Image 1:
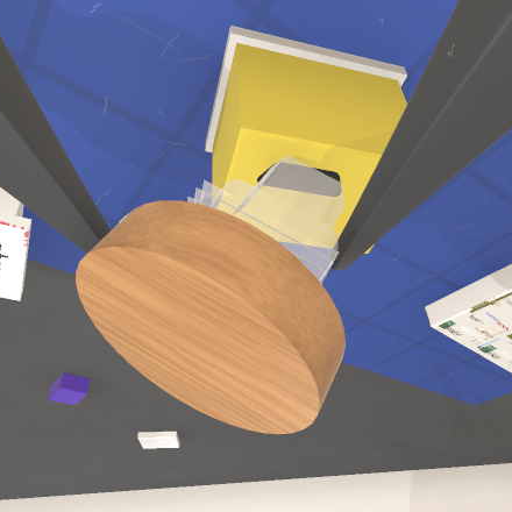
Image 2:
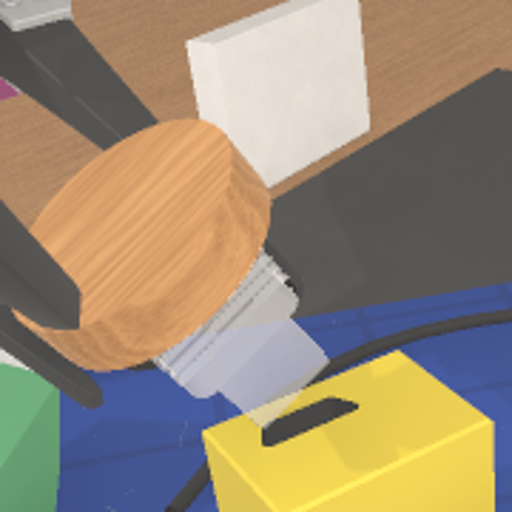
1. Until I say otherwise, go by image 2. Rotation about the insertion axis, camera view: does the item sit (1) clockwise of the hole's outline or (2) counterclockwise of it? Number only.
2
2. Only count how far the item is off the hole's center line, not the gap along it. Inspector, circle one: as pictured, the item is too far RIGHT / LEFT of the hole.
Left
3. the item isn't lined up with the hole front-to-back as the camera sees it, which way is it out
back, away from the camera
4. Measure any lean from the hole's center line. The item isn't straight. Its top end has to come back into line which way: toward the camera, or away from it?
away
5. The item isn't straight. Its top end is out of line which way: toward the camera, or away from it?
toward
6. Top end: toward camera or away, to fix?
away
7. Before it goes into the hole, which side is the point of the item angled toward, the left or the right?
It's angled toward the right.
